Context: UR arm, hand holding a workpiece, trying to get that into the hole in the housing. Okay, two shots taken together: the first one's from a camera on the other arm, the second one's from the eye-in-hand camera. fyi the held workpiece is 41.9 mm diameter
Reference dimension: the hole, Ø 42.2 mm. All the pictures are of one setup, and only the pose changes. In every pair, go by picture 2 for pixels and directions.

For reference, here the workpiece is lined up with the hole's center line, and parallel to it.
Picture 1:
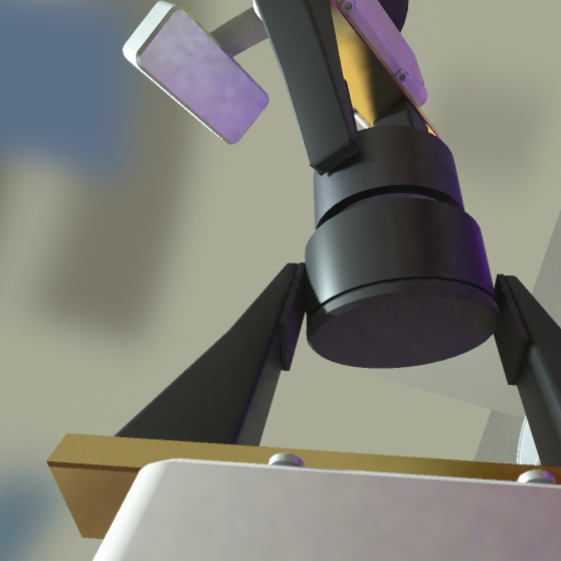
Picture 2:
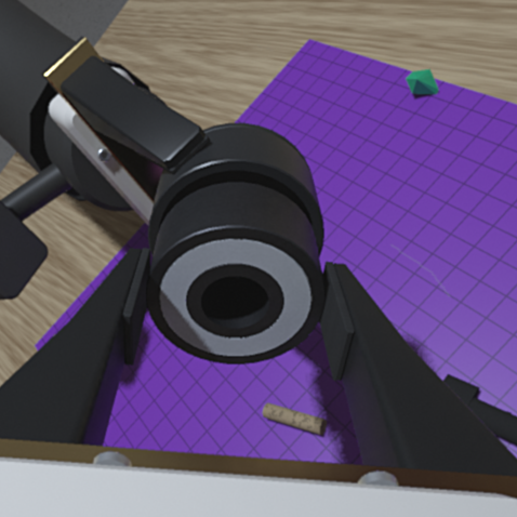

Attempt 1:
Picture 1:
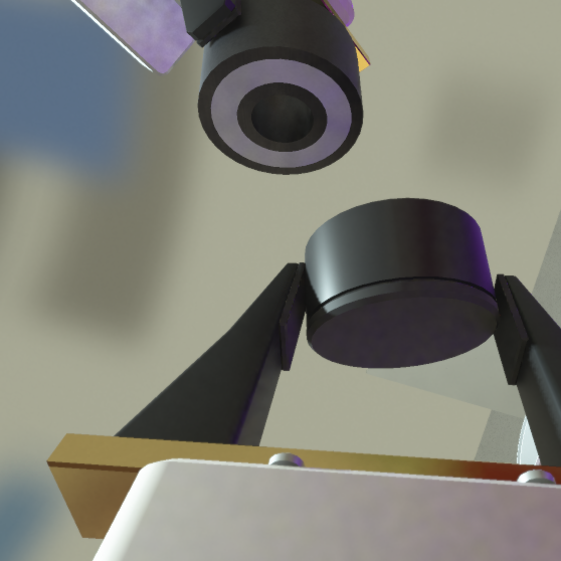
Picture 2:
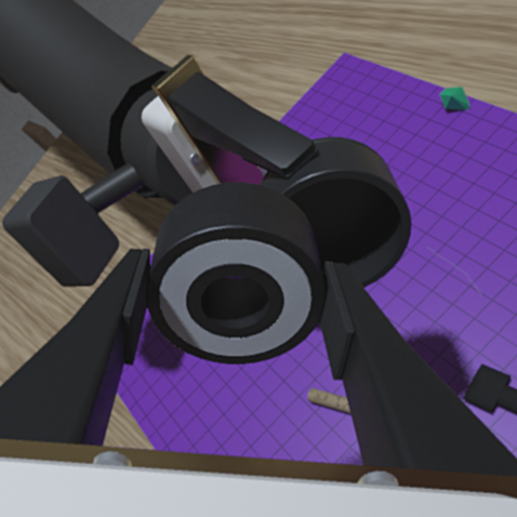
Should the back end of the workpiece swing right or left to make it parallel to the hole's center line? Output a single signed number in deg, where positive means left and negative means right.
0
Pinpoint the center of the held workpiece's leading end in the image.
[235, 254]
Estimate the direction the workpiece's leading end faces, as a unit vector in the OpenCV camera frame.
[0.05, -0.62, 0.78]
